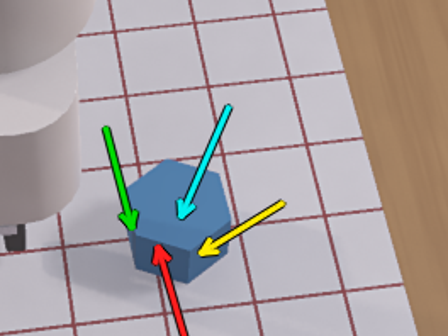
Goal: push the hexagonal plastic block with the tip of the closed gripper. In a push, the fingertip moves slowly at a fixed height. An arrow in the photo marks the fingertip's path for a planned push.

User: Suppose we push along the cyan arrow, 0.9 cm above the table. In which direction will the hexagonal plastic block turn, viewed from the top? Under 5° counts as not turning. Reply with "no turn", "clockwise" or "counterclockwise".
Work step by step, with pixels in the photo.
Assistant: The push goes from [228, 107] to [180, 216].
In the photo, it goes mostly down.
The center of mass is at [177, 221]. Projected to the push's height, it's at [176, 227].
The push's line passes through the center of mass.
Pushing down, through the center of mass, slides it with almost no turn.
Answer: no turn
